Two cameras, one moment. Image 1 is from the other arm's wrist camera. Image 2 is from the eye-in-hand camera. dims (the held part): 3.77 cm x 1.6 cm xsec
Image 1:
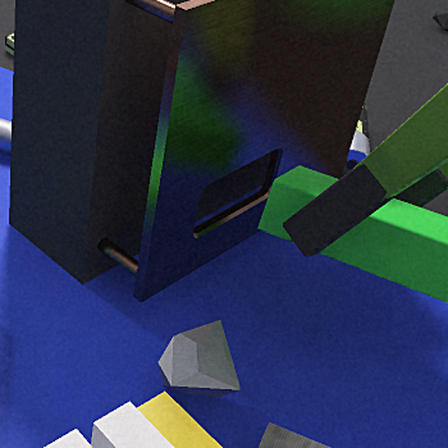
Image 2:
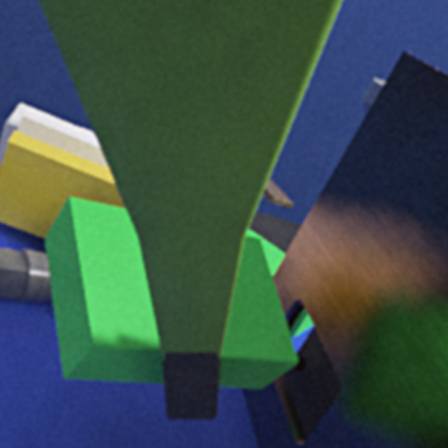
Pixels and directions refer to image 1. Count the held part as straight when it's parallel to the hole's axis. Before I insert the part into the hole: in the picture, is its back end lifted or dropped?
Lifted
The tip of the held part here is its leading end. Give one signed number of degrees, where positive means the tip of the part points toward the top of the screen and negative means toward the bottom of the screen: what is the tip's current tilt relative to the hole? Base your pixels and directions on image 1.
-10.5
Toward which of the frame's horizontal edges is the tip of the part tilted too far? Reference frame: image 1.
Toward the bottom edge
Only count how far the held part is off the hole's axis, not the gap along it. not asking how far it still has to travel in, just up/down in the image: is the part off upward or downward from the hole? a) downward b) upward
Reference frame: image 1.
b
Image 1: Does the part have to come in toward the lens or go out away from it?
out
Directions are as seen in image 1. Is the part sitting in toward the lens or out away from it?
in
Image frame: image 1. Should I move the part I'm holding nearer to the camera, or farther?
I should move it farther.
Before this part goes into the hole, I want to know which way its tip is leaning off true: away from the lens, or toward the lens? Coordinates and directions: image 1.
Toward the lens
